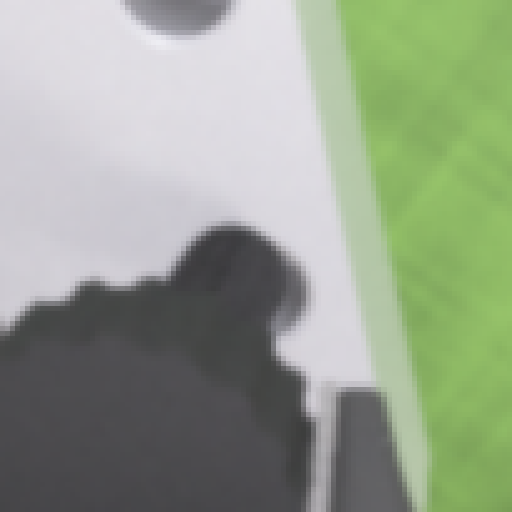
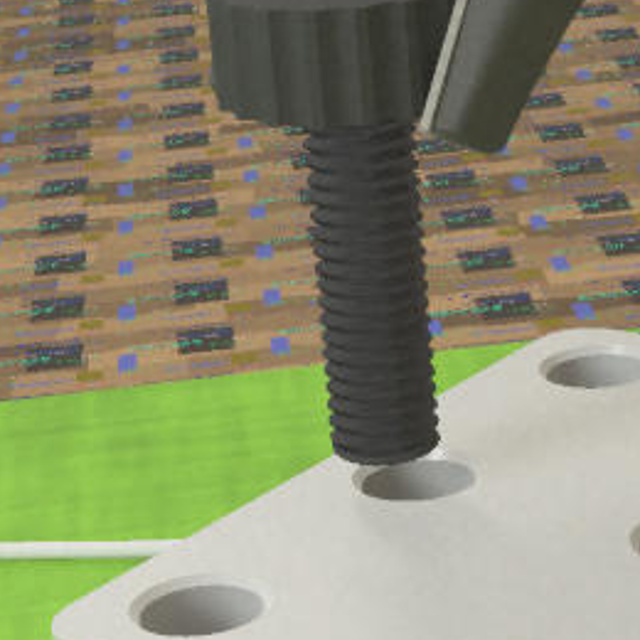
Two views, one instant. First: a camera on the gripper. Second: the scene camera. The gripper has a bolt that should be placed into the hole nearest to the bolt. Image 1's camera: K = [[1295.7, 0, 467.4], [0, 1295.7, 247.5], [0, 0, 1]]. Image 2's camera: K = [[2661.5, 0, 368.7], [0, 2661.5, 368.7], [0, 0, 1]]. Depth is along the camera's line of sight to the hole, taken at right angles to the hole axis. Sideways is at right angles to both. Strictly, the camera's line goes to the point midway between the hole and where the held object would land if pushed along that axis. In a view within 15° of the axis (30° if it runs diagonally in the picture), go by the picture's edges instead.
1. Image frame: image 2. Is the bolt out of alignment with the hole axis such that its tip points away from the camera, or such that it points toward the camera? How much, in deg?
0°

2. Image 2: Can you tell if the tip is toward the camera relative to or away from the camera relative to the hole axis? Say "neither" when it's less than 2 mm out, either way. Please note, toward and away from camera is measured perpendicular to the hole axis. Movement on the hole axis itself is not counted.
toward

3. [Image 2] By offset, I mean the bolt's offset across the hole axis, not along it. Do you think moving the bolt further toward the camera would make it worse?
Yes
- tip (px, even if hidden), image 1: (234, 272)
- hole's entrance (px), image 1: (250, 295)
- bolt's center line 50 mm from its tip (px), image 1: (152, 429)
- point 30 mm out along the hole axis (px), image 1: (212, 377)
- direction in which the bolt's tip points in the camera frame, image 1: [0.01, -0.33, 0.94]
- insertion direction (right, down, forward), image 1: [0.00, -0.32, 0.95]
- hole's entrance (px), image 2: (417, 474)
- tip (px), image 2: (386, 446)
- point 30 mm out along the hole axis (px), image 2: (400, 280)
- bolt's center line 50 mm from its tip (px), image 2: (357, 109)
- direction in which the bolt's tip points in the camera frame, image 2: [0.08, 0.93, 0.35]
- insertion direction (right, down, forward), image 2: [0.09, 0.93, 0.35]
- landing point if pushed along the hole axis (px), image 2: (390, 489)
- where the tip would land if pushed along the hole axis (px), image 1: (242, 257)
